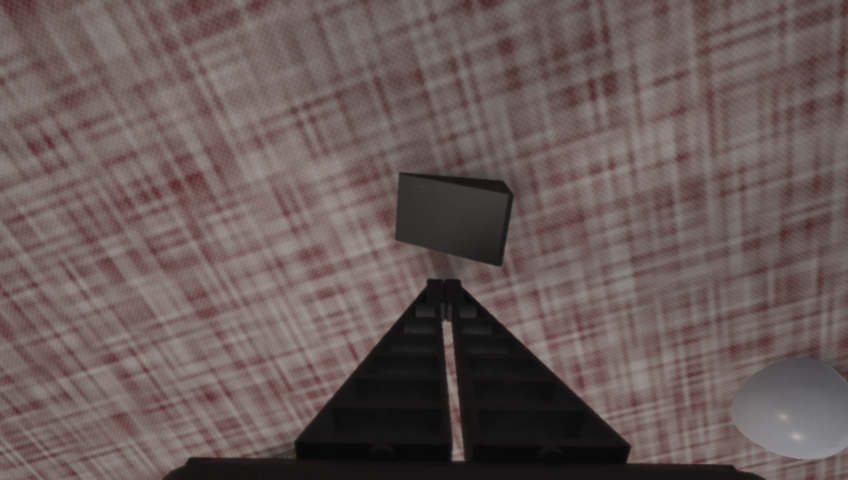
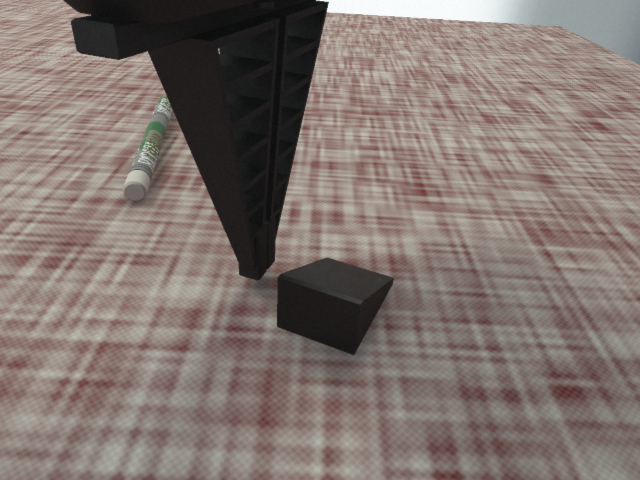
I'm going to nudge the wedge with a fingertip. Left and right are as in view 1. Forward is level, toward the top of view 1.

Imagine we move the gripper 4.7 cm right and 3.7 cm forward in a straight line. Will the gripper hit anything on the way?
Yes
